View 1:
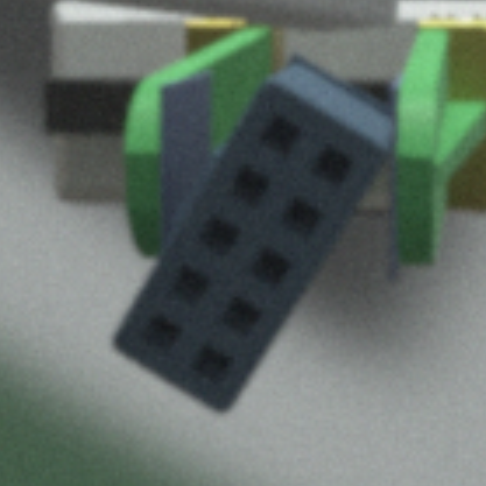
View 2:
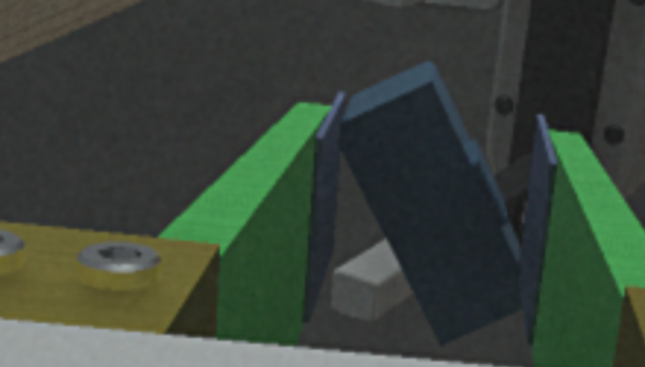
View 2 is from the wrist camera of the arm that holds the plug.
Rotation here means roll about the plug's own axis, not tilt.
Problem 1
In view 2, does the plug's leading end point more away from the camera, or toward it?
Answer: away
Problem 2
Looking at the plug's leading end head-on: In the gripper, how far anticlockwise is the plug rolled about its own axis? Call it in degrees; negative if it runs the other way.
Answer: -31
